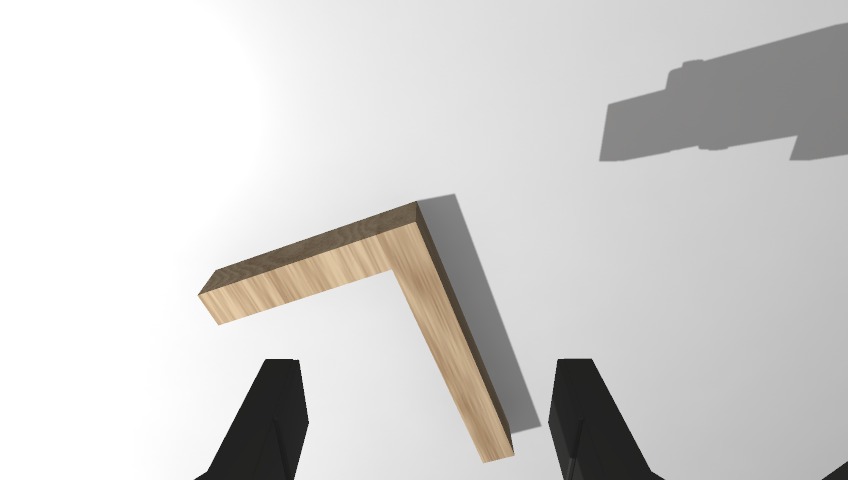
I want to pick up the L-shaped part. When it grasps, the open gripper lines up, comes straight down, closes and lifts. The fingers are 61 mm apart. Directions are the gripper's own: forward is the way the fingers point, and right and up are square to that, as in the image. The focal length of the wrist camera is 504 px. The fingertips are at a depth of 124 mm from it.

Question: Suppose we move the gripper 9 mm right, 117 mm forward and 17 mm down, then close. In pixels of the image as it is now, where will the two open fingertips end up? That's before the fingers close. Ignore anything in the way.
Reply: (381, 236) and (512, 235)

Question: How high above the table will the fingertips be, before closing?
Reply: 16 mm

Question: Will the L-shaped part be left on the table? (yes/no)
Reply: yes

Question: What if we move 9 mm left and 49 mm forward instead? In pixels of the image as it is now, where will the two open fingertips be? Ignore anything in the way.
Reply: (309, 284) and (493, 284)

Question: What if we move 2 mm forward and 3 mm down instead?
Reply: (308, 393) and (548, 393)
